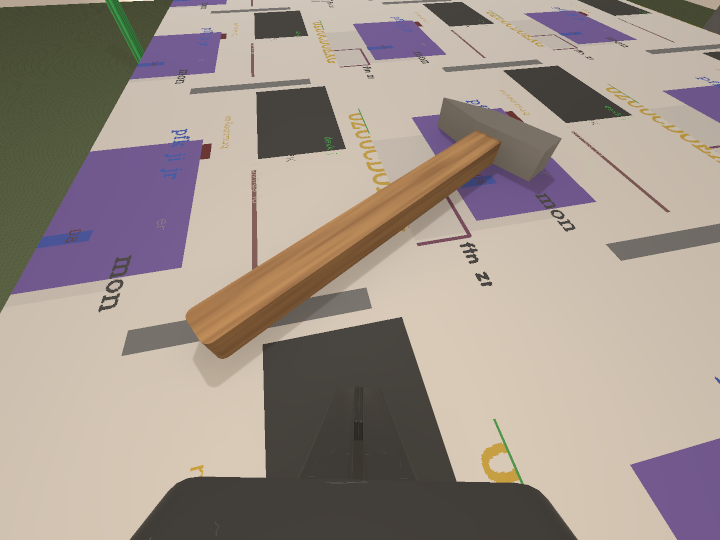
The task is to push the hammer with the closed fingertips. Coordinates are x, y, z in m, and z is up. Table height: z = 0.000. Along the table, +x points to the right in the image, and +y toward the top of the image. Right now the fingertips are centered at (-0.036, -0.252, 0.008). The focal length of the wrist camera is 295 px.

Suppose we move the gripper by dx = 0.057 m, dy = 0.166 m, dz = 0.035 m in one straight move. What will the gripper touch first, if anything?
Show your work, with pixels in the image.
Path of the gripper's tip: (359, 394) to (455, 88)
Height above the table: 0.008 m to 0.042 m
Nothing is in the way.
Answer: Nothing

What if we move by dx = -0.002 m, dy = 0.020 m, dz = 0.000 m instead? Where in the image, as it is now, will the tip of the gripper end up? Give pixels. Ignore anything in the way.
(354, 341)

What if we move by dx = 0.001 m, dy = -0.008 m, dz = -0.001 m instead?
(362, 420)

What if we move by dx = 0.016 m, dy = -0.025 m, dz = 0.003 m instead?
(411, 480)
